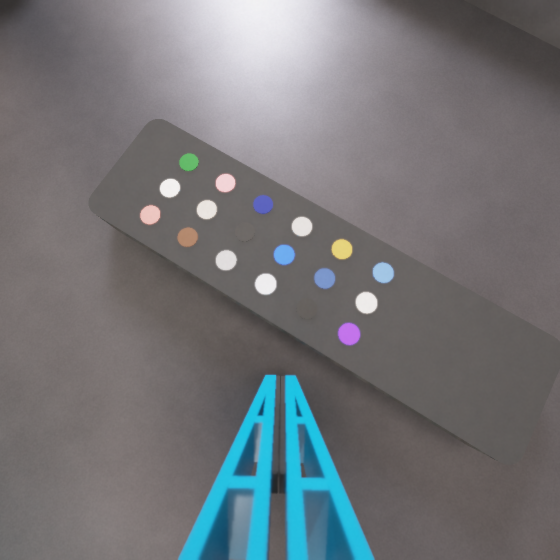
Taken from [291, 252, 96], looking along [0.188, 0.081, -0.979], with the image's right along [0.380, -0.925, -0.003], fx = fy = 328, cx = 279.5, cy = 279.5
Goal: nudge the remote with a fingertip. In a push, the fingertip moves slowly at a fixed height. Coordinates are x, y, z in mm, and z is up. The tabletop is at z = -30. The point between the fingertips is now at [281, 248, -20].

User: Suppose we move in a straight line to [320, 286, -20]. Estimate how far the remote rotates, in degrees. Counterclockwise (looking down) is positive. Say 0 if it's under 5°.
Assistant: -14

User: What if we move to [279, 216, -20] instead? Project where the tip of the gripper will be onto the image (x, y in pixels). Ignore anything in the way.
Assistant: [366, 426]
